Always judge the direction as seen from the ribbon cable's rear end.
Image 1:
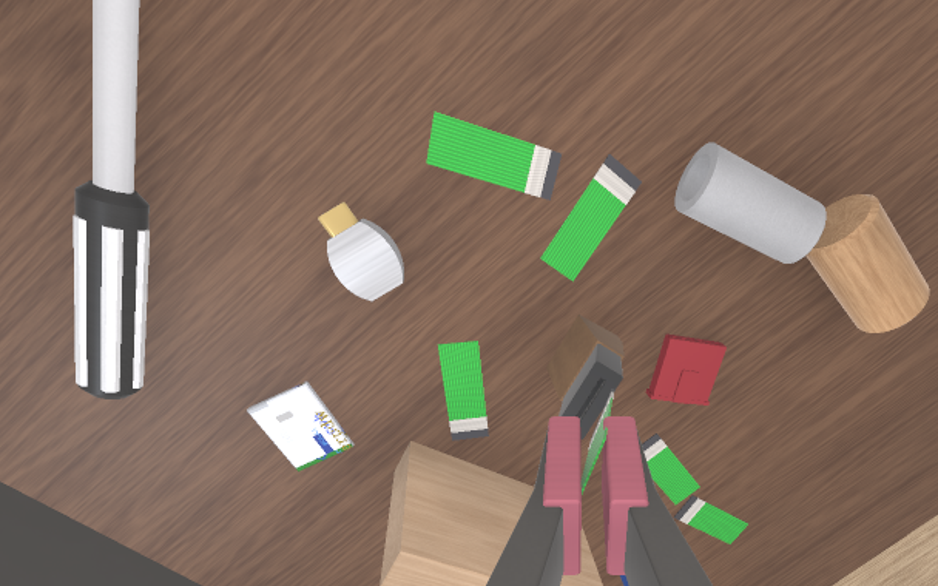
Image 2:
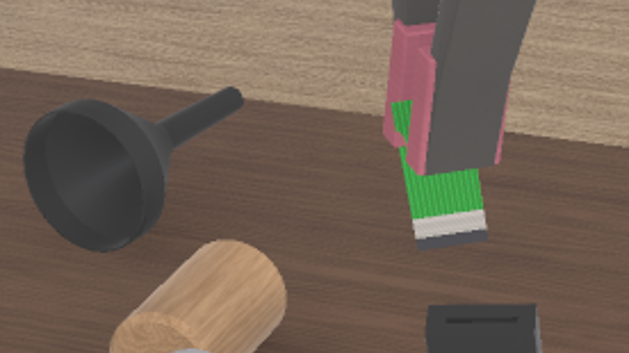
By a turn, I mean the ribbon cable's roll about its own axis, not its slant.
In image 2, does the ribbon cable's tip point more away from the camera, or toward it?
away
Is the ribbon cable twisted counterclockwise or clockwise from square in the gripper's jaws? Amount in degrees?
21° clockwise
